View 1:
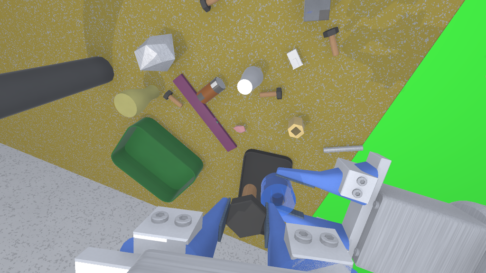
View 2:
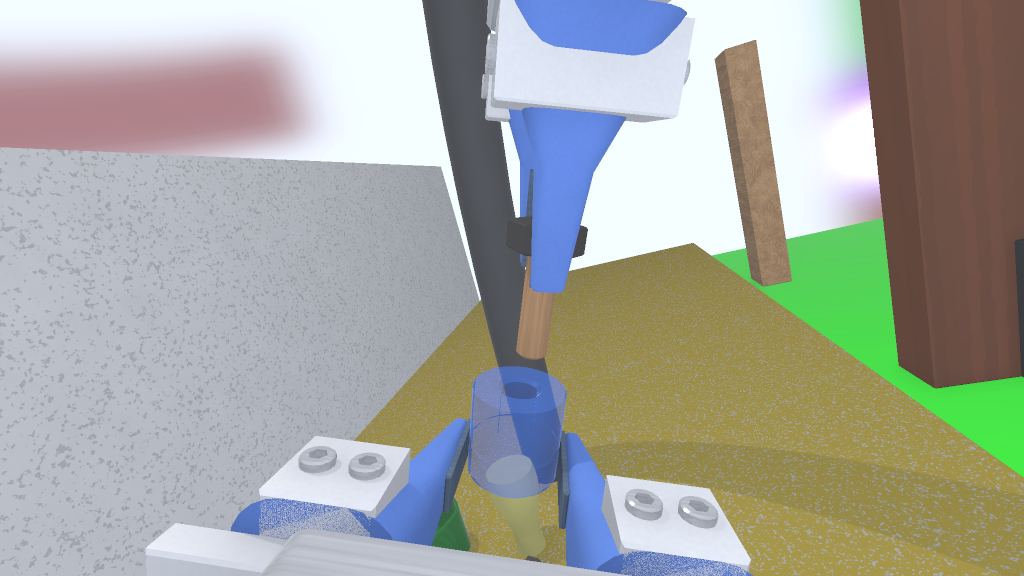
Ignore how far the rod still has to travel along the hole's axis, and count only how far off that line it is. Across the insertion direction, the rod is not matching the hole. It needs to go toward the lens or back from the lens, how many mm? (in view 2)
Toward the lens, 19.7 mm.
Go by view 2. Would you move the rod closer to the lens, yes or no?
Yes
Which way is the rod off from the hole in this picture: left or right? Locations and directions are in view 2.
right
